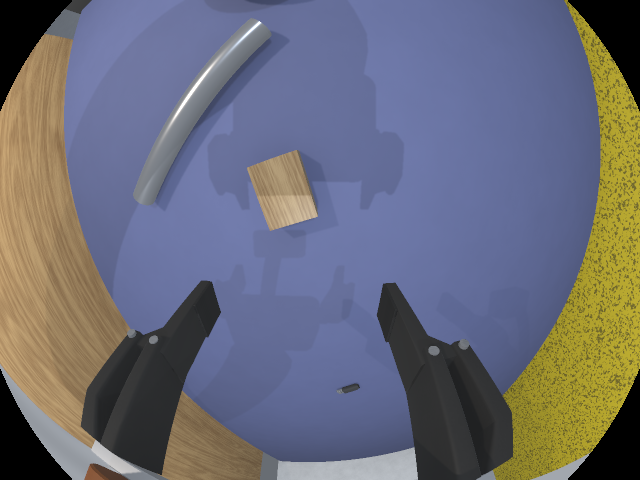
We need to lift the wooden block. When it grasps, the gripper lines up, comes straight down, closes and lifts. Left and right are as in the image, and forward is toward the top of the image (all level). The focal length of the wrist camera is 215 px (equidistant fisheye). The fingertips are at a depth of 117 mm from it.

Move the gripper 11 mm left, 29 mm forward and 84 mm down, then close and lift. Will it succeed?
No.

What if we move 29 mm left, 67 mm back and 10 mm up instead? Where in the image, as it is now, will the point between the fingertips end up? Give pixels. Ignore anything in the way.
[262, 375]

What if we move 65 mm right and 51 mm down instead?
[382, 258]

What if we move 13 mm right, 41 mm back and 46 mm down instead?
[318, 305]
